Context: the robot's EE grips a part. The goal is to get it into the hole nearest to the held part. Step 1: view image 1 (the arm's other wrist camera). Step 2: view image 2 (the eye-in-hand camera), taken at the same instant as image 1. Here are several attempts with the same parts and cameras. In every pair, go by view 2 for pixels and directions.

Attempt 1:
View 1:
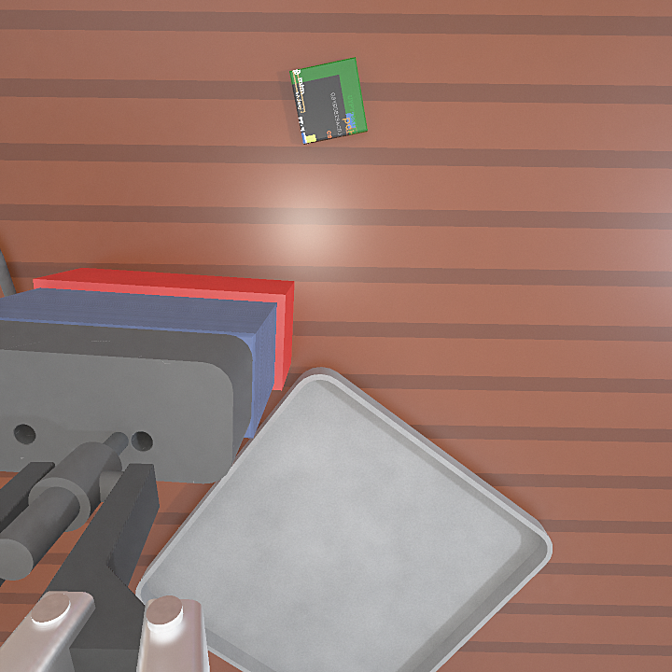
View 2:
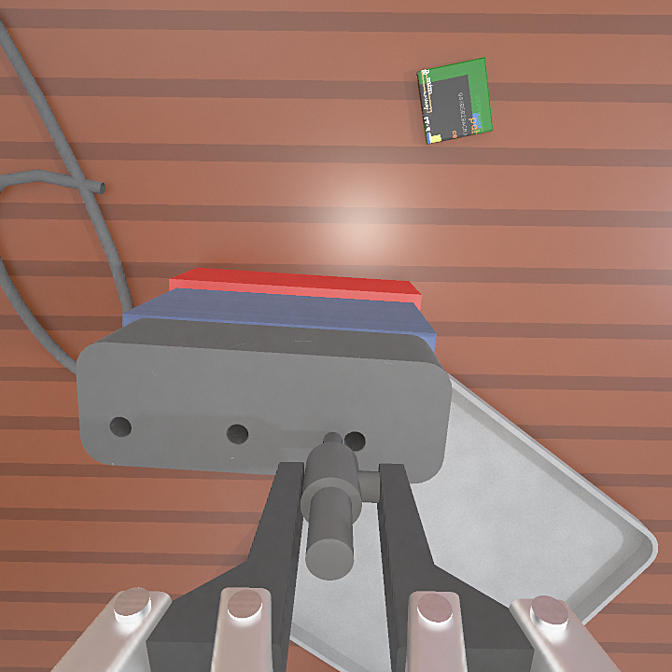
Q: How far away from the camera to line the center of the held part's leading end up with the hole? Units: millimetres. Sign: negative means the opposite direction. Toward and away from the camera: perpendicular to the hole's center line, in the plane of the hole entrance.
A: 0.5
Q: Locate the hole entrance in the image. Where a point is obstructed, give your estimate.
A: (354, 441)

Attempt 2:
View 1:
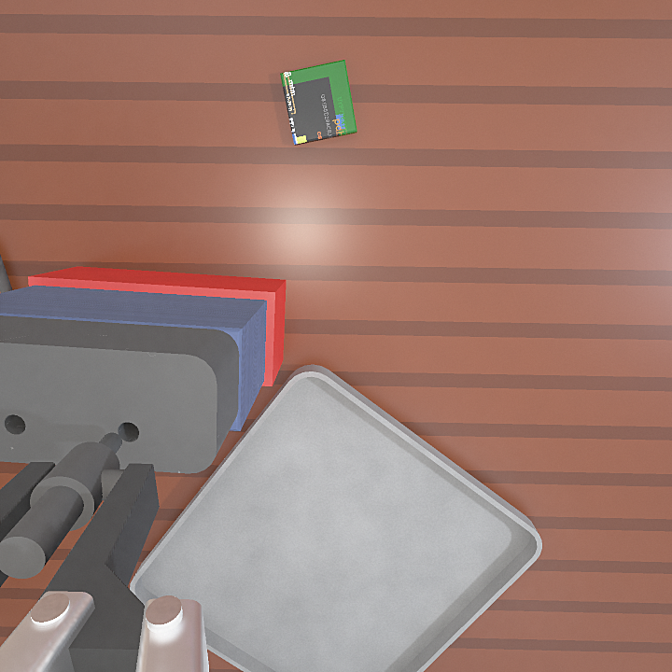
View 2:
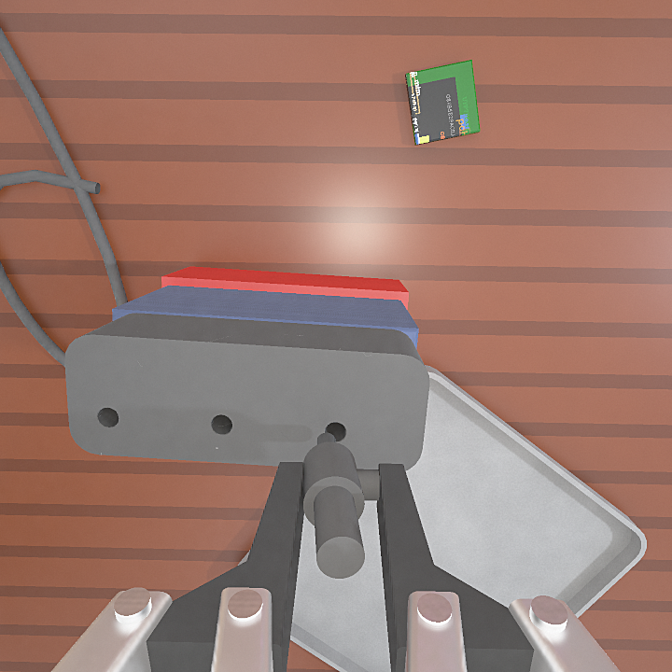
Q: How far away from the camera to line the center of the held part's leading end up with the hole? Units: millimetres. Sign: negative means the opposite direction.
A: -0.6
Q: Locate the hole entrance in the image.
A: (335, 432)

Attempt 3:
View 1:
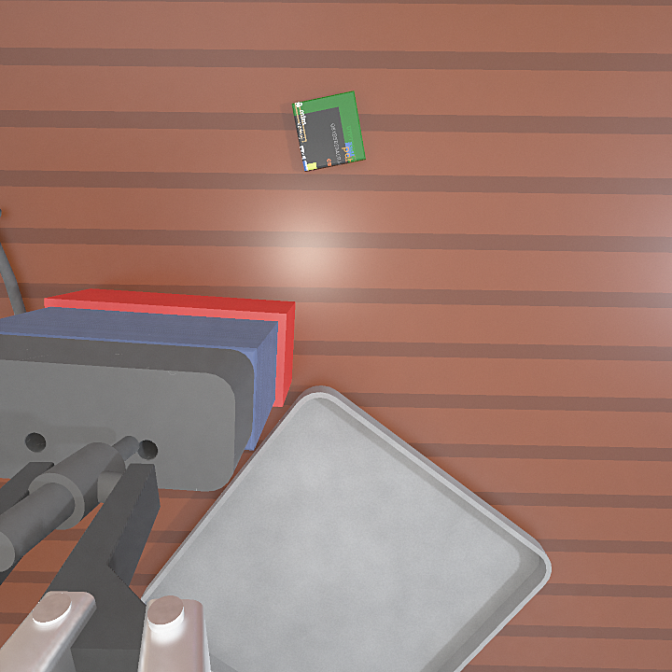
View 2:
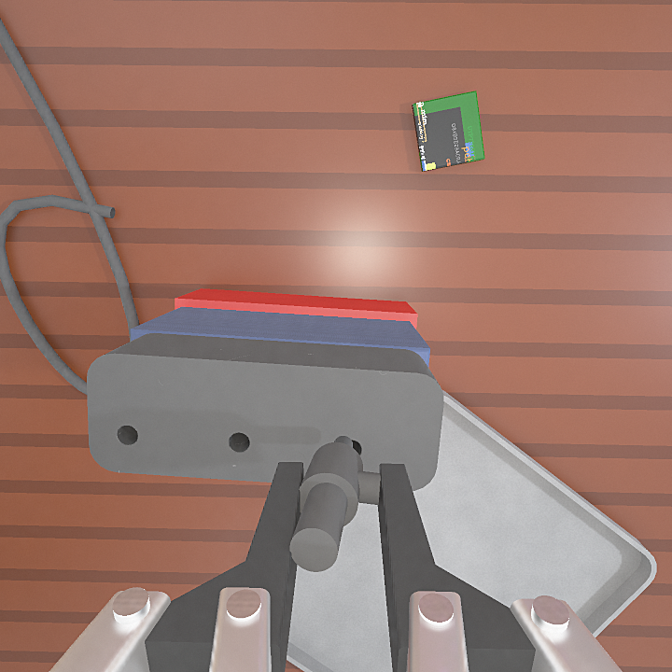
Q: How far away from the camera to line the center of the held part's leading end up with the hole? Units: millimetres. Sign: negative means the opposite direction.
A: 3.6
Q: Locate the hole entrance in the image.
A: (351, 450)

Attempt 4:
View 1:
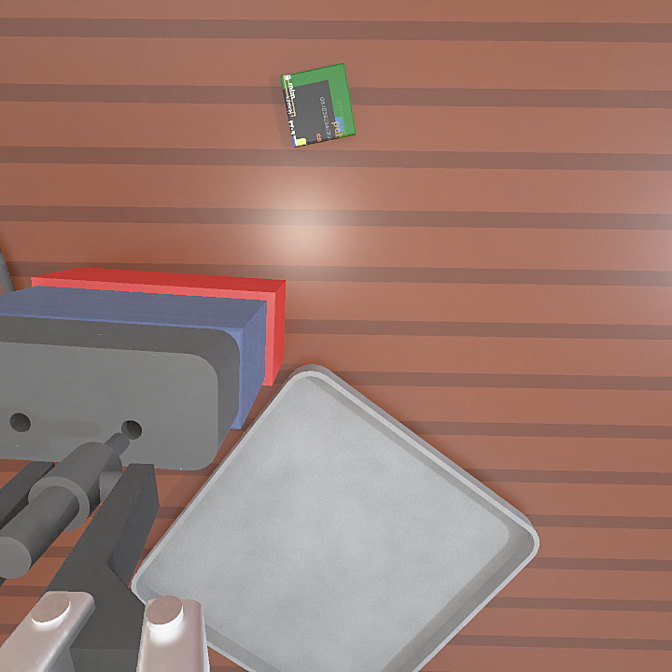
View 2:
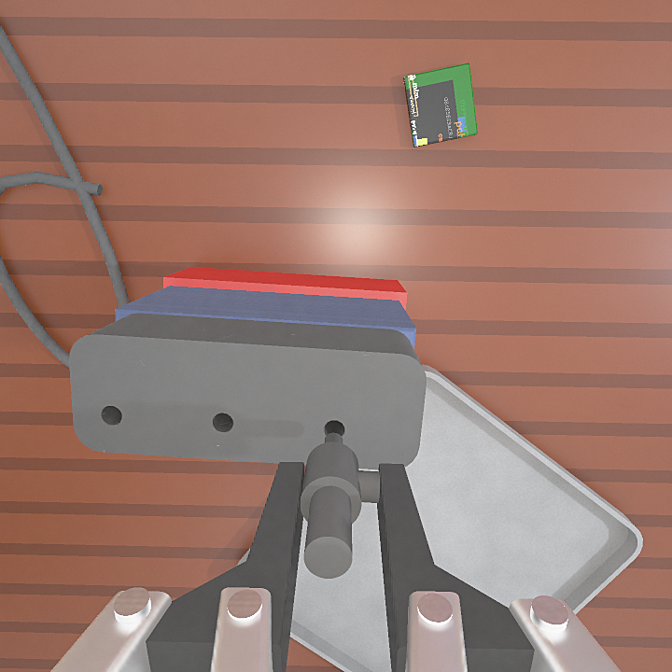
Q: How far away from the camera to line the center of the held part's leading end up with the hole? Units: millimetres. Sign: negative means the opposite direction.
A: 0.0
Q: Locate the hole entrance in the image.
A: (334, 430)

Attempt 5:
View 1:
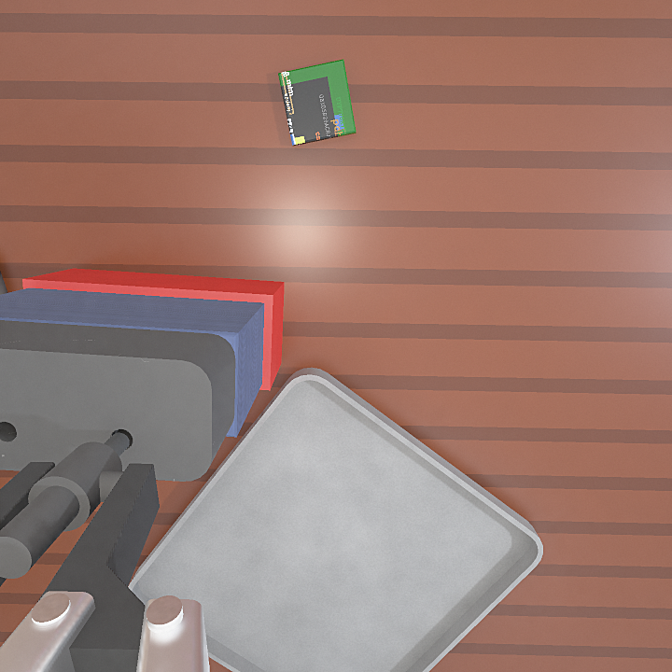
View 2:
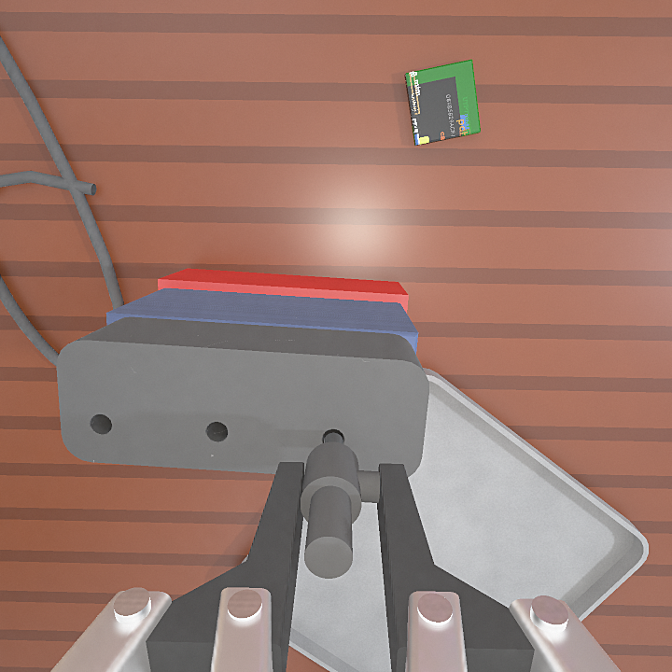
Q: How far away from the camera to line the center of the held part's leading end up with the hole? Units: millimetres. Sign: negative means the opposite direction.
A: 0.0
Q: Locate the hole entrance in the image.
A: (333, 439)

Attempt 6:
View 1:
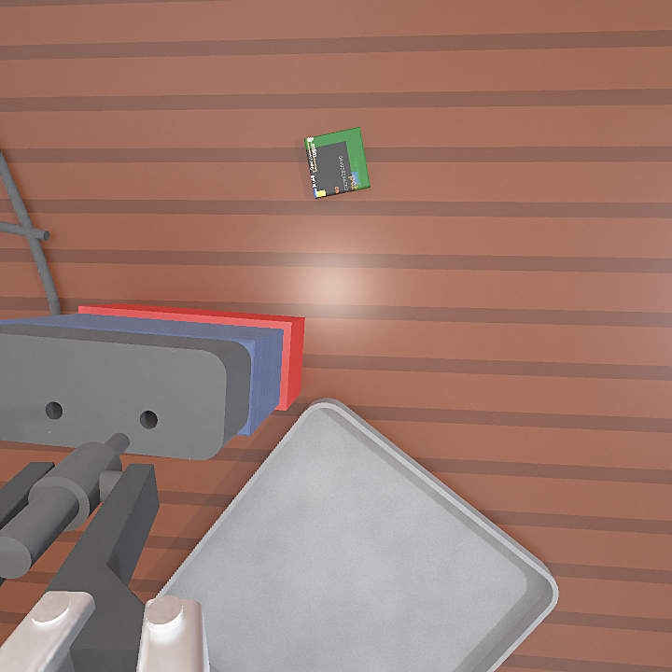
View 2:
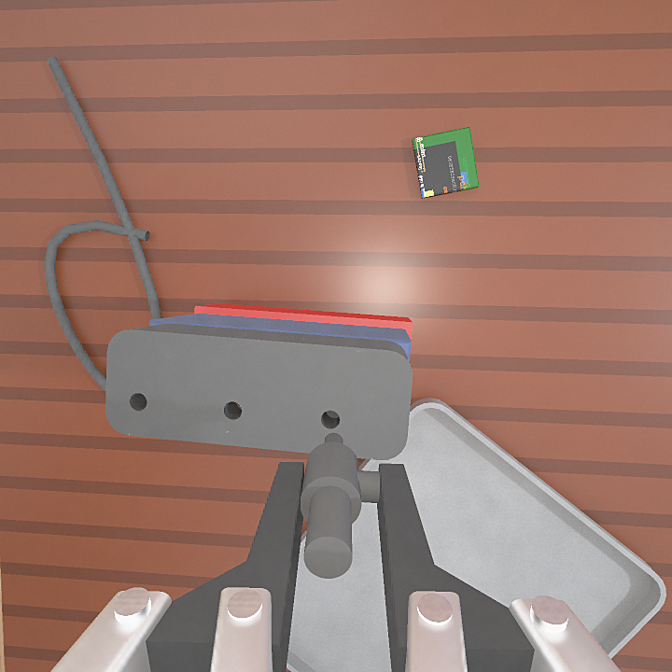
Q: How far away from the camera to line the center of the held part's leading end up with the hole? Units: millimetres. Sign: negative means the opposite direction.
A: 1.3
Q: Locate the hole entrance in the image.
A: (330, 420)
